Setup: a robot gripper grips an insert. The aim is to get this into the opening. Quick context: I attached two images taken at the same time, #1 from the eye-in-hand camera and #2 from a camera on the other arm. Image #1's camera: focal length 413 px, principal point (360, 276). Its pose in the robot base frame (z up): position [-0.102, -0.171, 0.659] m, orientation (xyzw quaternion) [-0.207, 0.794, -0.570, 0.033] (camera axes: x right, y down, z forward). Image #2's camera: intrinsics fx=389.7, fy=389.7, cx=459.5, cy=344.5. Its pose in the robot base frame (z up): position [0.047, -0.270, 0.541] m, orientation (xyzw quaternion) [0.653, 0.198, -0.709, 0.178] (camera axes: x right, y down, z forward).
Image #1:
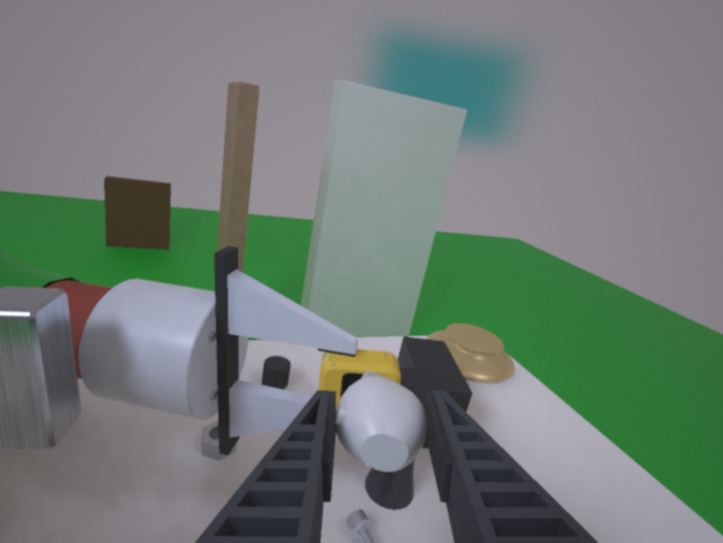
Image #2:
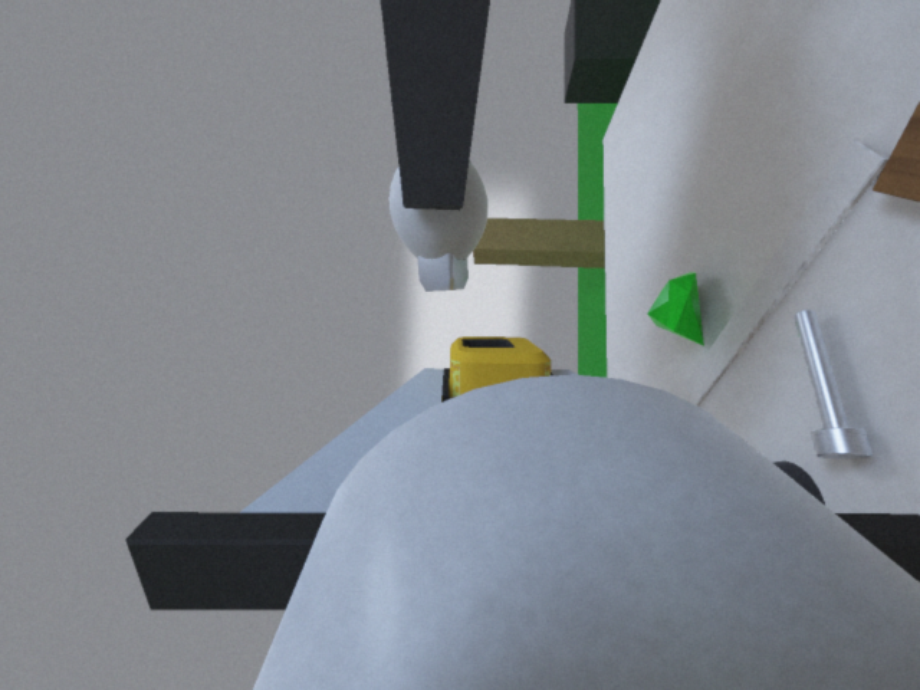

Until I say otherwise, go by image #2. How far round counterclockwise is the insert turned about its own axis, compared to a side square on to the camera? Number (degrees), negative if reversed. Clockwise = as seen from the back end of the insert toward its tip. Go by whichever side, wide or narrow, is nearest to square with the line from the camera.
-21

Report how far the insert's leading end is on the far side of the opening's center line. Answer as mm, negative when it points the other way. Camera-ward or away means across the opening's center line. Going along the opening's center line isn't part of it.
4.4

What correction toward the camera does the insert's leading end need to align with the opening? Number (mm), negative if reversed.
4.4

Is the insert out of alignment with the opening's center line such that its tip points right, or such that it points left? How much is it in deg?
4 degrees right

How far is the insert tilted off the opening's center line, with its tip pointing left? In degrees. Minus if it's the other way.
-4

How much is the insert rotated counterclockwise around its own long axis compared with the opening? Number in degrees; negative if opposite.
-20

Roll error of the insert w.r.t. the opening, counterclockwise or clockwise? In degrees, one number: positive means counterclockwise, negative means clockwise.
-20

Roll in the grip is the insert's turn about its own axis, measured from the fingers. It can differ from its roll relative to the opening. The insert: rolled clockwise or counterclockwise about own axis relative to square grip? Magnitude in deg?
25 degrees clockwise
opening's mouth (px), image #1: (362, 387)
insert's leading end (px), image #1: (377, 384)
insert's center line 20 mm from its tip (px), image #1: (379, 411)
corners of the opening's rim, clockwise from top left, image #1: (343, 373), (383, 376), (380, 401), (341, 398)
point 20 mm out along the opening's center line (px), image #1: (363, 415)
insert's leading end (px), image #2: (445, 290)
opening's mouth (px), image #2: (486, 342)
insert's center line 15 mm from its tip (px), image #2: (442, 243)
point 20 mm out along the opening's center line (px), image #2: (488, 280)
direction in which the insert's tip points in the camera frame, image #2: [0.06, 0.99, 0.15]
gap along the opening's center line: 16.5 mm
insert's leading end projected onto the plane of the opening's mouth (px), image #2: (445, 340)
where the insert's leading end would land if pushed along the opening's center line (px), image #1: (375, 364)
